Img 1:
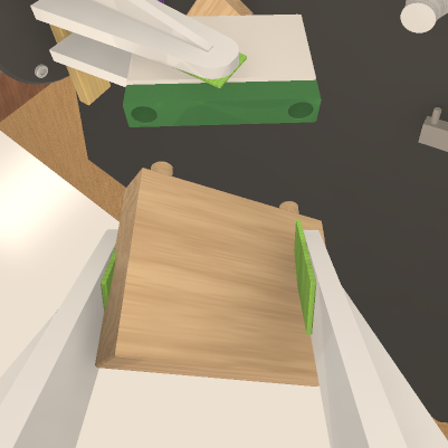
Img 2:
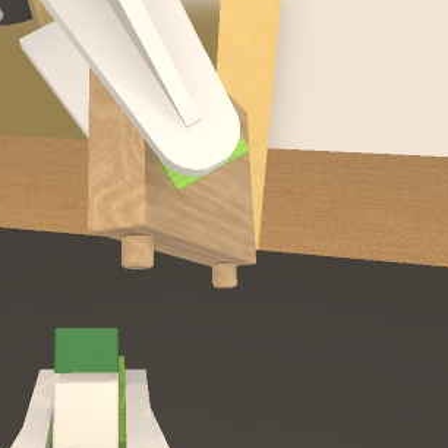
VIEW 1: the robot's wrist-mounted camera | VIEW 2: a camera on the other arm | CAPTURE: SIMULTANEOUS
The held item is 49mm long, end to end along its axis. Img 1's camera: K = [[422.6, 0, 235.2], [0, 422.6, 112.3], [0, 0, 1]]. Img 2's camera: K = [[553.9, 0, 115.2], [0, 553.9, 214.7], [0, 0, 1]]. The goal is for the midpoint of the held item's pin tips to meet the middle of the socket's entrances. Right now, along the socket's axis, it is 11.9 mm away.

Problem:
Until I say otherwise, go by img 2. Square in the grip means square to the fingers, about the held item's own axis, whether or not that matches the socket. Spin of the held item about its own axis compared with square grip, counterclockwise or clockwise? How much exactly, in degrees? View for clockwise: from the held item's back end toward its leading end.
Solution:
Clockwise, 32°
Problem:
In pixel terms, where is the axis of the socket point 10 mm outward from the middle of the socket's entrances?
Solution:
(94, 286)
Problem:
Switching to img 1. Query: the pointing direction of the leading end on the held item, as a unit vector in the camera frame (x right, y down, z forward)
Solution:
[-0.02, -0.76, 0.66]
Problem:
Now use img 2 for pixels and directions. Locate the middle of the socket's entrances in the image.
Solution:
(93, 333)
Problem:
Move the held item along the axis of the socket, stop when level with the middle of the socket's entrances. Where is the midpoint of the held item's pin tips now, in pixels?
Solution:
(189, 333)
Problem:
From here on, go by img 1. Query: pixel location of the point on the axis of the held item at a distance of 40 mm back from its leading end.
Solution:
(231, 329)
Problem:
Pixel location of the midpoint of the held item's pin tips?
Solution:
(229, 186)
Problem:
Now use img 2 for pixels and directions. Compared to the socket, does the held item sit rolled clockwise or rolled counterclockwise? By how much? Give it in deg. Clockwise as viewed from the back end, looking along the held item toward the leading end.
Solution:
Clockwise, 32°
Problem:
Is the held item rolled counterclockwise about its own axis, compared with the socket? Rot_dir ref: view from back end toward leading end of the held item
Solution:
No
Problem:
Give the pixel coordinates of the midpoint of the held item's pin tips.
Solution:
(187, 278)
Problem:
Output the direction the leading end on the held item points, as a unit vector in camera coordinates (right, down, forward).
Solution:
[0.00, 0.97, -0.22]
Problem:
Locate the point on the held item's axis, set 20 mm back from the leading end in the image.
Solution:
(184, 191)
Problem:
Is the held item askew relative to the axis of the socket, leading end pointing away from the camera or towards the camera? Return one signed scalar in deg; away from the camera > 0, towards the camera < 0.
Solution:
1
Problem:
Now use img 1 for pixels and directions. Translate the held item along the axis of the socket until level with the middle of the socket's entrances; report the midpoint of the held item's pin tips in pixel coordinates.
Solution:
(228, 154)
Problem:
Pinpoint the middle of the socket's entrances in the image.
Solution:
(222, 113)
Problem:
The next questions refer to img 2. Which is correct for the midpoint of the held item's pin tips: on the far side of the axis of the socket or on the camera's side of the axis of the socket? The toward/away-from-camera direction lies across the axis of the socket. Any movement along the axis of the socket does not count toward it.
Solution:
Far side
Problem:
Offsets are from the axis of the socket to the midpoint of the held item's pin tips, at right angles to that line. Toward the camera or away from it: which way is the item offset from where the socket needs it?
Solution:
Away
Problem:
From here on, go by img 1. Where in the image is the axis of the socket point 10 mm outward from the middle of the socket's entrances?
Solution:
(223, 141)
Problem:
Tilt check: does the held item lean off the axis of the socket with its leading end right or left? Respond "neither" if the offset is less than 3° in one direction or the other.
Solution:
neither
